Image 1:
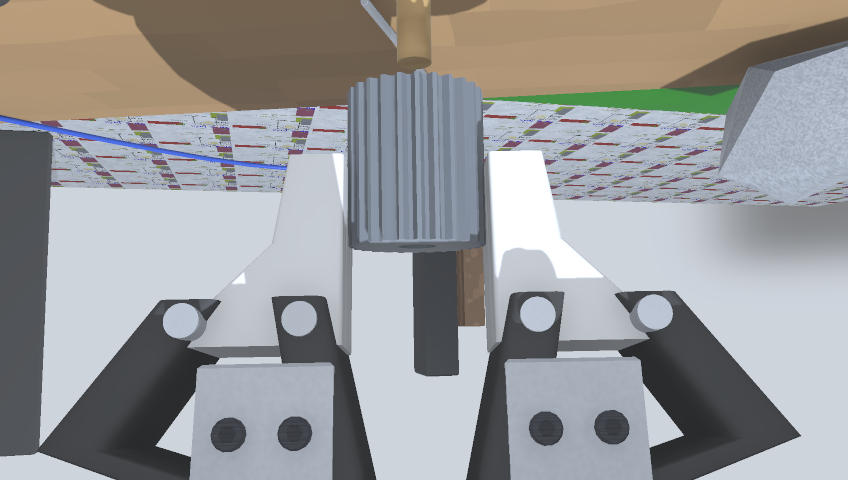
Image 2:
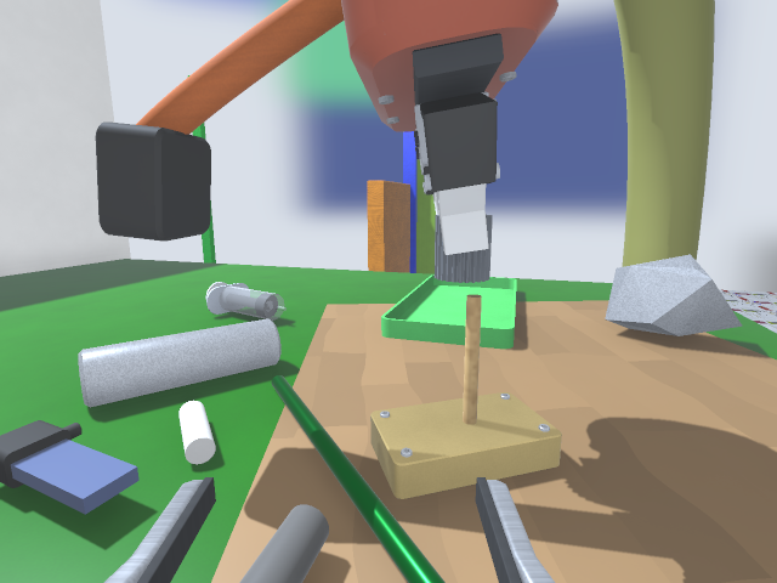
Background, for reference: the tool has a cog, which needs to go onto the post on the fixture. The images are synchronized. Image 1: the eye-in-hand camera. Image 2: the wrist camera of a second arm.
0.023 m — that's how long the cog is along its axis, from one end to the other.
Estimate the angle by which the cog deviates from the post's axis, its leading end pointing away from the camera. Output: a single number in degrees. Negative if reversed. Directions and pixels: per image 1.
0
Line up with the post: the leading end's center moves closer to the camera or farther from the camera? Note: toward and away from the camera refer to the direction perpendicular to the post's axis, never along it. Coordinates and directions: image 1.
Farther
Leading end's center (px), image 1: [414, 95]
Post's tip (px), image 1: [414, 63]
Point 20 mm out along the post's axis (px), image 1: [416, 184]
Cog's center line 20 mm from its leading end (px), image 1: [417, 223]
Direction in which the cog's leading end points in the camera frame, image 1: [-0.02, -0.99, 0.11]
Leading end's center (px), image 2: [461, 277]
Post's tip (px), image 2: [474, 295]
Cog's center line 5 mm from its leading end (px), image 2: [462, 264]
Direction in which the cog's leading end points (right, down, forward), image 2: [0.00, 0.98, 0.19]
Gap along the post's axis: 7.0 mm
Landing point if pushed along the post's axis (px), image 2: [461, 295]
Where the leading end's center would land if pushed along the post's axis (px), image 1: [414, 51]
